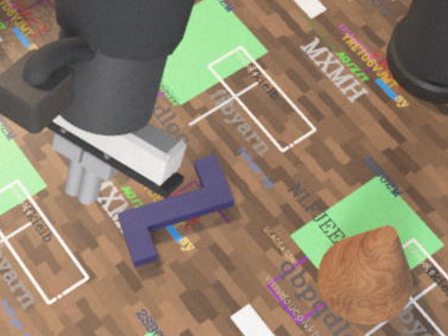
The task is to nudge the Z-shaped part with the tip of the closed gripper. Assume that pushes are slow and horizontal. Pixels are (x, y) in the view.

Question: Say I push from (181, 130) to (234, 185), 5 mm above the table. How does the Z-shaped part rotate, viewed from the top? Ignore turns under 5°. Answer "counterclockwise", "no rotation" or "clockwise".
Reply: clockwise
